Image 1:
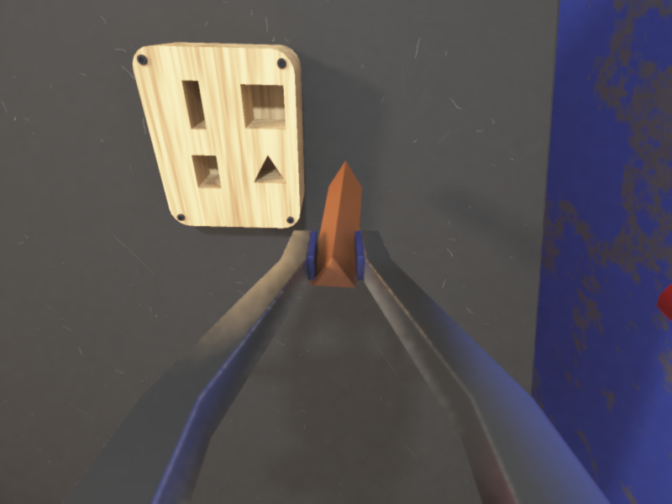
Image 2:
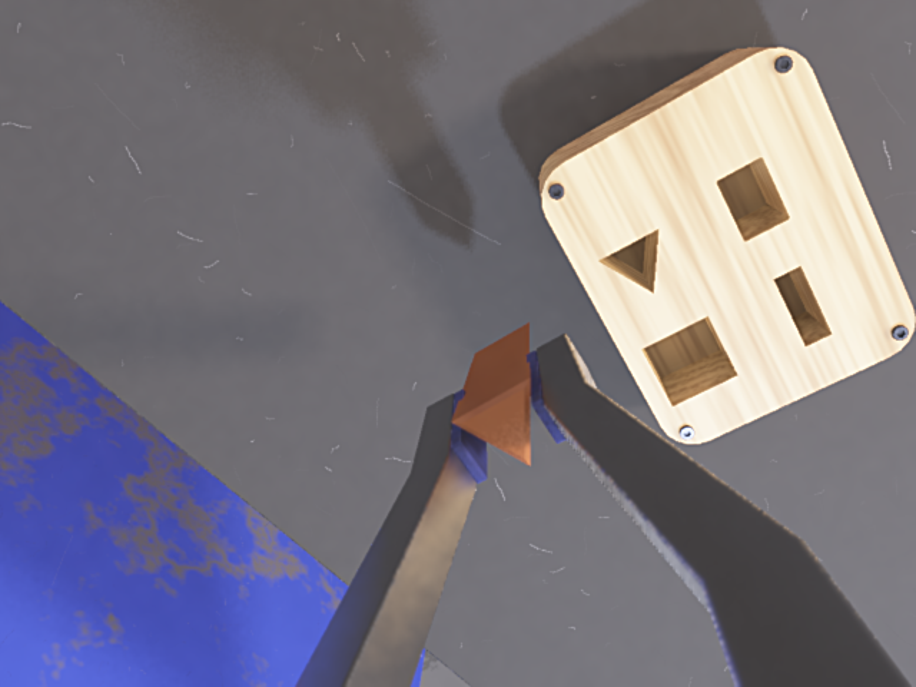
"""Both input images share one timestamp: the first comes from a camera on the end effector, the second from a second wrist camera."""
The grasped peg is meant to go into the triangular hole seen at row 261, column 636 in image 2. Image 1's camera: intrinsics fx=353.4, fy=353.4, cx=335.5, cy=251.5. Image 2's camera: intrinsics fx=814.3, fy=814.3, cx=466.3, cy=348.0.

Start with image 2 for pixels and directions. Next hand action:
Swing the grasped peg's back end 9.7° to the far side, pivoting on its tip. Move the grasped peg 37.5 mm right and 13.9 mm to the near side. Then slide it straight in.
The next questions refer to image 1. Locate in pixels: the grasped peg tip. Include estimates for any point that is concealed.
x=345, y=177
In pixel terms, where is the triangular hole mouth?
x=269, y=173
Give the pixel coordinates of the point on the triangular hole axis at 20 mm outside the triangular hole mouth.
x=262, y=189
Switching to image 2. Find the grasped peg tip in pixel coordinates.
x=511, y=352
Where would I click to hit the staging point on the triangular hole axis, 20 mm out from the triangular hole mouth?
x=648, y=281
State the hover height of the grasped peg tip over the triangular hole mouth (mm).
10.4 mm
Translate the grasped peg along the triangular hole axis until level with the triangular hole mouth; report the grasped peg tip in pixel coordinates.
x=511, y=339
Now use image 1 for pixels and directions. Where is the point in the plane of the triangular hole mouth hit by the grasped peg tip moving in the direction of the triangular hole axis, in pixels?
x=345, y=170
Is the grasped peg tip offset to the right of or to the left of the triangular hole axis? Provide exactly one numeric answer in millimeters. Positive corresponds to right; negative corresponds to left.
38.0
